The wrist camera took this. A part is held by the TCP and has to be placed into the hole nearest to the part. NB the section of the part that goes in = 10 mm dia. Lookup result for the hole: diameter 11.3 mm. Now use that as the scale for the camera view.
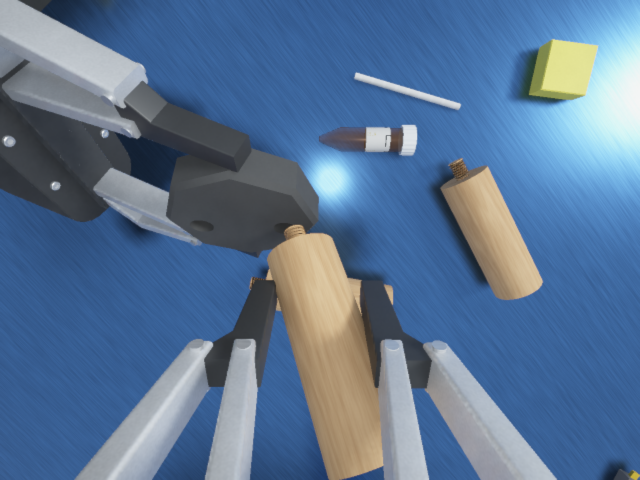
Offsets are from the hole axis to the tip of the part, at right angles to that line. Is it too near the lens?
Yes
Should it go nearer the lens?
No
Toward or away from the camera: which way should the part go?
Away from the camera
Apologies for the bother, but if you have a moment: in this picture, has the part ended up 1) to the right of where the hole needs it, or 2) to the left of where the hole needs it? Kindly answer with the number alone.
1
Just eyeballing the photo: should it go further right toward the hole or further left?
It should go further left.
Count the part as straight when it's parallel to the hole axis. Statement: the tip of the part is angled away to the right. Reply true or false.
false
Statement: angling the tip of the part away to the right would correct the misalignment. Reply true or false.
true
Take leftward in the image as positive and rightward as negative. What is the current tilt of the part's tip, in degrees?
18.3°
